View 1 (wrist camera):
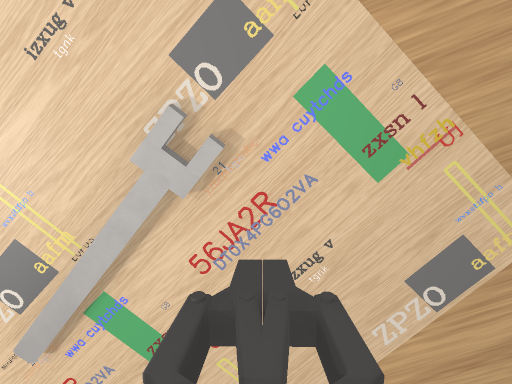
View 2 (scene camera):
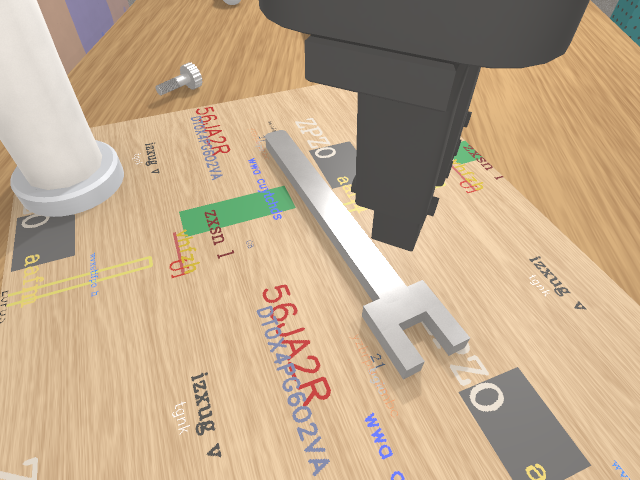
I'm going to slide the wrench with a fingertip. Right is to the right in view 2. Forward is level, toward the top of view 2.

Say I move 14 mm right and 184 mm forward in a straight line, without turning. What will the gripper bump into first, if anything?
Nothing
